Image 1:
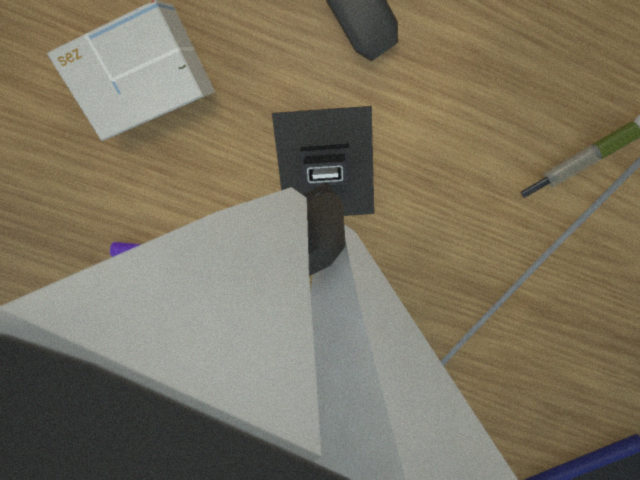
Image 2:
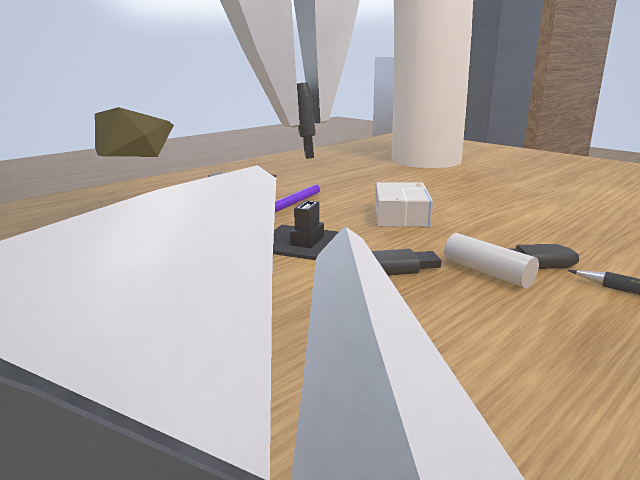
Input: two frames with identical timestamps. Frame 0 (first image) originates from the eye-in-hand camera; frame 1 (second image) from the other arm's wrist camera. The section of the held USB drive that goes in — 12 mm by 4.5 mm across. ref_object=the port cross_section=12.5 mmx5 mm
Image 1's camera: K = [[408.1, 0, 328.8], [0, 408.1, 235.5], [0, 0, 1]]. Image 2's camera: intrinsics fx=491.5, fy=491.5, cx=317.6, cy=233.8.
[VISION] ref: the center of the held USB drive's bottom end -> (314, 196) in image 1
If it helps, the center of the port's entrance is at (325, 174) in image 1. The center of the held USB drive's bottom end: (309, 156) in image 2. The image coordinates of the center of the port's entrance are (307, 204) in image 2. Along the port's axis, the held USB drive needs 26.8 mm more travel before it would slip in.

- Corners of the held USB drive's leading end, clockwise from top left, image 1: (295, 199), (327, 181), (334, 192), (302, 210)
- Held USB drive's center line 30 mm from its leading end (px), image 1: (311, 245)
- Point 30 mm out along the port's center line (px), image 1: (323, 201)
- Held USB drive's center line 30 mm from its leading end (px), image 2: (303, 100)
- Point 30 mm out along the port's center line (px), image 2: (305, 151)
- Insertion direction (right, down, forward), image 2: [0.01, 0.94, 0.35]
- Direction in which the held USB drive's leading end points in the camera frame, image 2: [0.10, 0.94, 0.32]
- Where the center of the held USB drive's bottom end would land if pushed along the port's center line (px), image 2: (310, 203)
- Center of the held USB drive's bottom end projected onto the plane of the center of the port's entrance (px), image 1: (317, 172)
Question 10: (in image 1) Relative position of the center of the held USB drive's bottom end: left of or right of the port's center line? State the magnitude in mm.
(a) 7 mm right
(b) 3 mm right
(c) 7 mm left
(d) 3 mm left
d
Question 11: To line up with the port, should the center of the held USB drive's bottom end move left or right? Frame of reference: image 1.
Right
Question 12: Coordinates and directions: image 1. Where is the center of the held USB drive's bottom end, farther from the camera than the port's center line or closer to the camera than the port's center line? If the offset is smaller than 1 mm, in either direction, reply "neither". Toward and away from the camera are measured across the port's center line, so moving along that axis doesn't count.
neither
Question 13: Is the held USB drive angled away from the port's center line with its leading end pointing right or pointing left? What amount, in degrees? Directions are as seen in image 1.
Left, 1°
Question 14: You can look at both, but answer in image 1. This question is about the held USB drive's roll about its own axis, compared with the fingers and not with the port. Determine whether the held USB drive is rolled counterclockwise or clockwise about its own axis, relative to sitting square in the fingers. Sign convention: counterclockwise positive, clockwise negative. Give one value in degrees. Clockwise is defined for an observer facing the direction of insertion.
-21
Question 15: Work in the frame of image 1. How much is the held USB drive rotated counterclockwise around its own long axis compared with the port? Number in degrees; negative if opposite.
+27
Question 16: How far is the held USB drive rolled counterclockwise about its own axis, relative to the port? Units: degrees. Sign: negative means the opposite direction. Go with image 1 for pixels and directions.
+27
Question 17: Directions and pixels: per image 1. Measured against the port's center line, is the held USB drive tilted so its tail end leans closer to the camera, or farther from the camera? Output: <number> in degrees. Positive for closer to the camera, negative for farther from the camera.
-5
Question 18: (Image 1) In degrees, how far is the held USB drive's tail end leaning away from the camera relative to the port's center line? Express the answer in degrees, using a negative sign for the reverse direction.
+5
